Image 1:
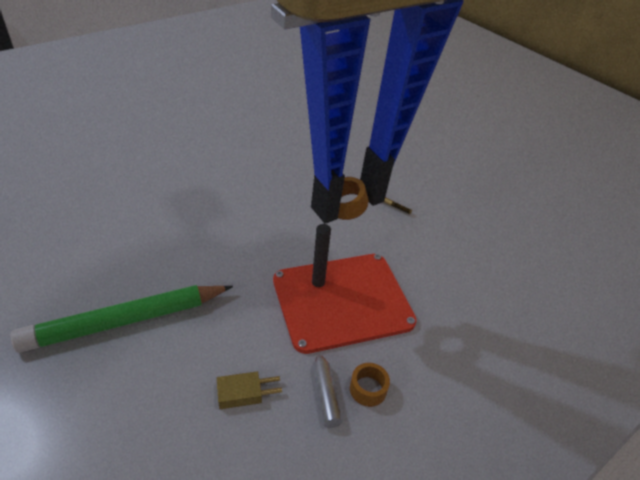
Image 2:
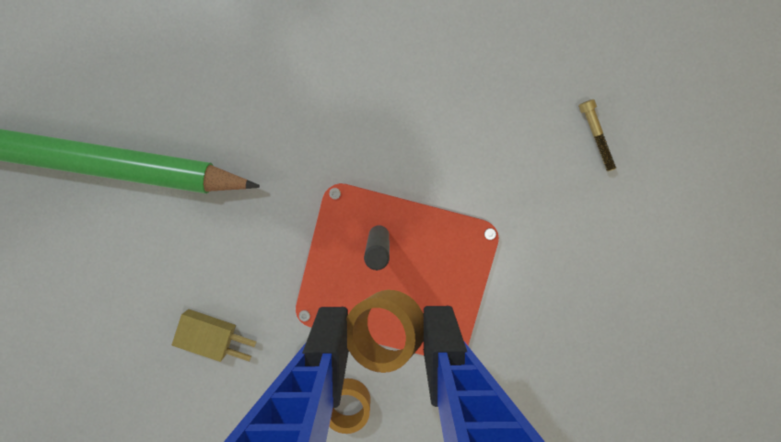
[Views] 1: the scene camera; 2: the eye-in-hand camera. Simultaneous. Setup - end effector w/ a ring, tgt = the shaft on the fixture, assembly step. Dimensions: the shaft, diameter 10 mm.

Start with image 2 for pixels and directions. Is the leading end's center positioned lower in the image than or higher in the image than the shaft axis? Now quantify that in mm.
Lower, 16 mm
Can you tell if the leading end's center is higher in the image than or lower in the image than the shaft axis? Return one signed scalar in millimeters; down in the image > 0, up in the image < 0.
+16
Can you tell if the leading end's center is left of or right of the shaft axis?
Right
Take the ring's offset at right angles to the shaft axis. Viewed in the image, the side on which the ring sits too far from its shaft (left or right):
Right
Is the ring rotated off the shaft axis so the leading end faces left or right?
Right
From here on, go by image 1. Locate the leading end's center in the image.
[349, 205]
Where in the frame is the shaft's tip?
[323, 227]
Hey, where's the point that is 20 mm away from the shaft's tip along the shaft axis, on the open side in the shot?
[326, 204]
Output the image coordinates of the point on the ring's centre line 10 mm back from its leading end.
[346, 194]
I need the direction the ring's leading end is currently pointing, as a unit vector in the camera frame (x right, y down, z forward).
[0.25, 0.59, 0.77]
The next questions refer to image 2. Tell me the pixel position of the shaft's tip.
[376, 258]
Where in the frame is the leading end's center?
[392, 324]
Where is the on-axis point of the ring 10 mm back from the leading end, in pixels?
[381, 333]
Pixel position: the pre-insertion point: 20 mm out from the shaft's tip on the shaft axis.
[375, 270]
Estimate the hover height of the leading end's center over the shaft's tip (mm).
29 mm
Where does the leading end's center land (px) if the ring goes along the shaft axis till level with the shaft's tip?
[391, 299]
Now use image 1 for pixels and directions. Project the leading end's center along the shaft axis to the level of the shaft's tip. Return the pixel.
[344, 240]
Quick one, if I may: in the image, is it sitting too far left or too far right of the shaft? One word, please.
right
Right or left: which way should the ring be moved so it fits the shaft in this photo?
left
